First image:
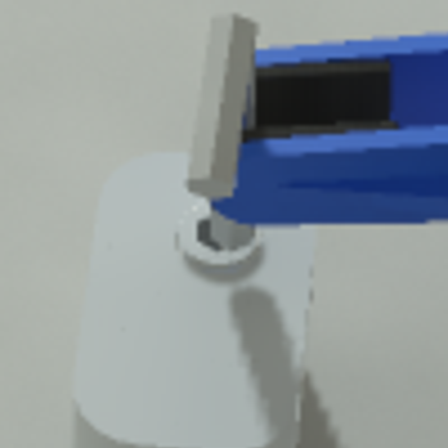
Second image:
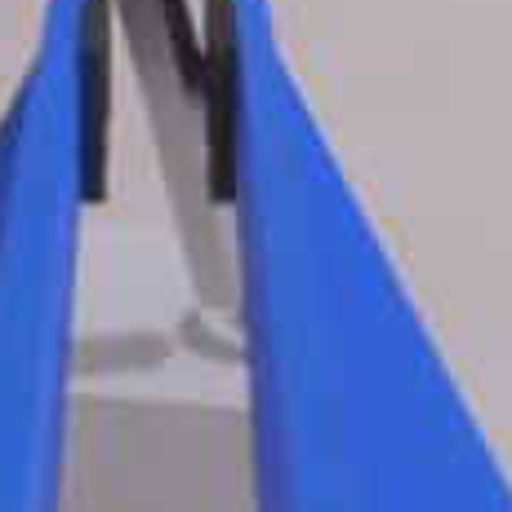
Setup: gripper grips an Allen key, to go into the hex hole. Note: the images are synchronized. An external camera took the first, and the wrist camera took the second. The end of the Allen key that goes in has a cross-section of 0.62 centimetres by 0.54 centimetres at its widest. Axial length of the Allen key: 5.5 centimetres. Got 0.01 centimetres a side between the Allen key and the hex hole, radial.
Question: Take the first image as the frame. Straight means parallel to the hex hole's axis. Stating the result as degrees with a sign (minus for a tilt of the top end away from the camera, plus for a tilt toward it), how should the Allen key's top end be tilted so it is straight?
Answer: -13.4°

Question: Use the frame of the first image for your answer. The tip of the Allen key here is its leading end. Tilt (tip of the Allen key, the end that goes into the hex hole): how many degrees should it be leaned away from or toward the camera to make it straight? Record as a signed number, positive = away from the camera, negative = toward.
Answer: -13.4°

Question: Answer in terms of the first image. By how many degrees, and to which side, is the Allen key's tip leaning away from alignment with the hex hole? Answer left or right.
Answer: 2.0 degrees, right

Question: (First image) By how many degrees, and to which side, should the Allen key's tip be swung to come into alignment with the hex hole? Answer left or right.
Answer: 2.0 degrees, left

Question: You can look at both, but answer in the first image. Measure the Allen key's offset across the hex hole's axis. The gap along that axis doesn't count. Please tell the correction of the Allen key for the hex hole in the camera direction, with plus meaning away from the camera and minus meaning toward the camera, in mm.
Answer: +2.3 mm

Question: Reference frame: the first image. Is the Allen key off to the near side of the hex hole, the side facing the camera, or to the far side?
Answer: near

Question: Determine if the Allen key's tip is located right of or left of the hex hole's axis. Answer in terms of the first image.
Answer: Right

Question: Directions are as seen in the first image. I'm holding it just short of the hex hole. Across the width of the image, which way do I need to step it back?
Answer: To the left.

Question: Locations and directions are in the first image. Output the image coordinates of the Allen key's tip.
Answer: [234, 231]

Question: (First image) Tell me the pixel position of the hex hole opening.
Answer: [218, 232]

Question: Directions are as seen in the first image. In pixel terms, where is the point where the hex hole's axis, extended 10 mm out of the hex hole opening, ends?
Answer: [221, 184]

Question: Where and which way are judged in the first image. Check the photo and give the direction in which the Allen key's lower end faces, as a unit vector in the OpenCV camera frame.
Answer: [0.06, 0.40, 0.92]

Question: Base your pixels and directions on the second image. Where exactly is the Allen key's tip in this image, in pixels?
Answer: [228, 294]

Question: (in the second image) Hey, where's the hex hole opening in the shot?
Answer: [255, 312]

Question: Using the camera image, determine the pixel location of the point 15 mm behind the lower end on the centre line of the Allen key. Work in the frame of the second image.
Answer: [191, 152]

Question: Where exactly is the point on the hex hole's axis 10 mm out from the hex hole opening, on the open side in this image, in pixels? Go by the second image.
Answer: [257, 223]

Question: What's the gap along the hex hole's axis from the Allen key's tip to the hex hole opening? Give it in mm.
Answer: 3.3 mm

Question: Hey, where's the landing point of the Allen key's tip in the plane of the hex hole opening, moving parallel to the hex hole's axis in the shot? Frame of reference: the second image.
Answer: [228, 323]

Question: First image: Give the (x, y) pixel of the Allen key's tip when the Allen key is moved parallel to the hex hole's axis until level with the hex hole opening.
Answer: [233, 247]

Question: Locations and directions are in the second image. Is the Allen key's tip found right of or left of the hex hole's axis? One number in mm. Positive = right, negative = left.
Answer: -2.4
